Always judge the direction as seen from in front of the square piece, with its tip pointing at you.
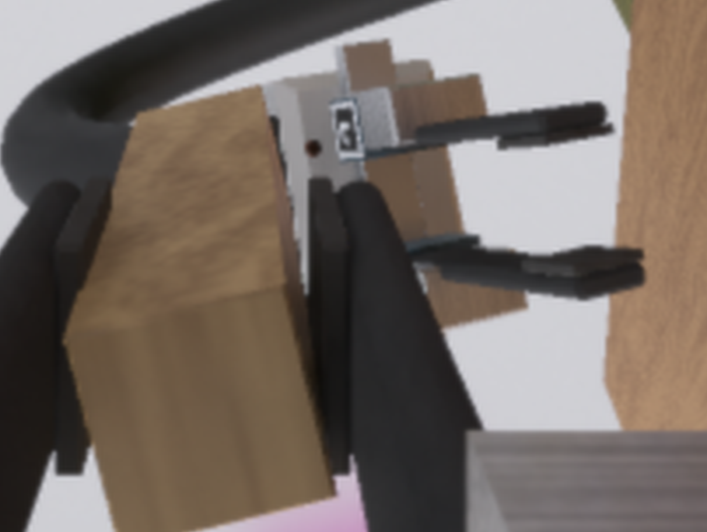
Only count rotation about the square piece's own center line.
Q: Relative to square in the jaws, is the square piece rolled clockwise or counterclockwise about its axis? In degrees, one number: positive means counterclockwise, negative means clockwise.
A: -14
